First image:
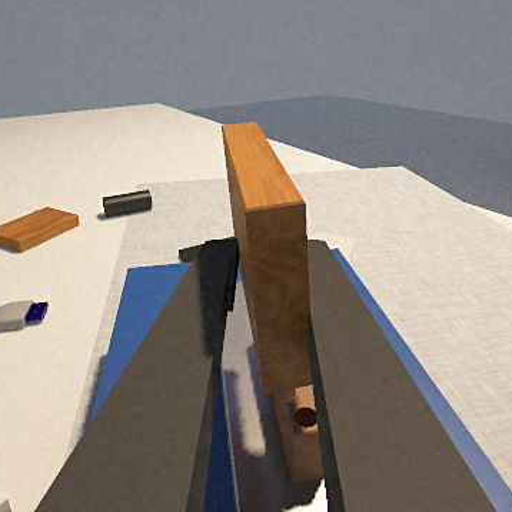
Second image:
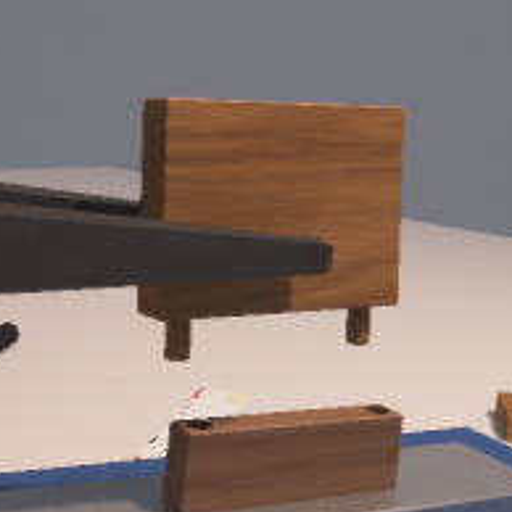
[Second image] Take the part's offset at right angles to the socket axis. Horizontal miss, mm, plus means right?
-6 mm
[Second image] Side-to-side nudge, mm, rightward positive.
6 mm
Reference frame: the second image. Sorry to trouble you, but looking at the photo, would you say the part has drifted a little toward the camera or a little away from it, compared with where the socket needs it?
away
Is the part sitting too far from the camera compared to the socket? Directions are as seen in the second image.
Yes
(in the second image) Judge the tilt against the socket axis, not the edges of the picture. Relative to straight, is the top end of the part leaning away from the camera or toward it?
It leans 3 degrees away from the camera.
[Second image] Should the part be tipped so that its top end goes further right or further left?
right
